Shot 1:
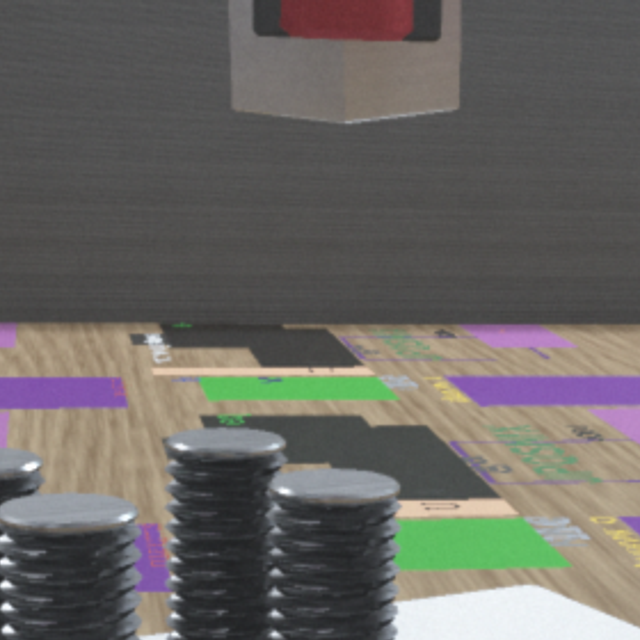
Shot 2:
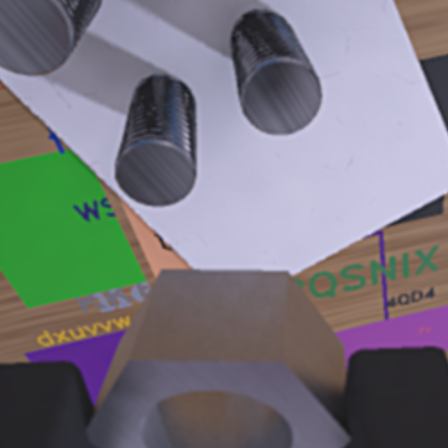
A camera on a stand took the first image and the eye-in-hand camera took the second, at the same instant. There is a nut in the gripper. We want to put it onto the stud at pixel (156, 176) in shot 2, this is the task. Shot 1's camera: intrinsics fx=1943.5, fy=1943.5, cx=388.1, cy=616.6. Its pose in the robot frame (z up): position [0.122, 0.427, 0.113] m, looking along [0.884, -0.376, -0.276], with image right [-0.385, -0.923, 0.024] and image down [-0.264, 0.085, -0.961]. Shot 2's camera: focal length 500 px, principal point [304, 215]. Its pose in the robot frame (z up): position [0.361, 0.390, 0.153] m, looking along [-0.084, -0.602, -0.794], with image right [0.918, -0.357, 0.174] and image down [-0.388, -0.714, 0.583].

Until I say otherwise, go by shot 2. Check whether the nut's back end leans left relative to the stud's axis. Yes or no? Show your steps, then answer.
Leading end at [232, 341]
10 mm back along its center line: [221, 408]
If it were straight, that would be at [237, 409]
The difference has a component of 15.6 px left
At about 8.7 px/mm, that's 15.6 / 8.7 = 1.8 mm
Its back end leans asin(1.8 / 10) = 10° that way, so its leading end points right
Final answer: Yes
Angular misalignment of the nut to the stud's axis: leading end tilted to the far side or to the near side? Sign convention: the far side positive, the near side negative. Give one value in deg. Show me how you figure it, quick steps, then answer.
If it were straight, the nut would be seen about 50° from end-on
It's seen about 49° from end-on
Its back end leans 50 - 49 = 1° to the near side, so its leading end points to the far side
Final answer: 1
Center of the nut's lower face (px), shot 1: [346, 97]
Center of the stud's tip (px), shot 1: [334, 481]
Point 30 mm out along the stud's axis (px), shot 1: [339, 219]
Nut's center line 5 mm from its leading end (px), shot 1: [346, 53]
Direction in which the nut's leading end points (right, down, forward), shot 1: [0.00, 0.90, 0.44]
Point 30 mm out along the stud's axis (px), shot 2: [143, 281]
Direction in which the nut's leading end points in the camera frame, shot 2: [0.00, -0.57, 0.82]
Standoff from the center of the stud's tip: 43.1 mm
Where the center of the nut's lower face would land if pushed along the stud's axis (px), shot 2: [219, 173]
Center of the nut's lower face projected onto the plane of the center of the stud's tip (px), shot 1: [340, 460]
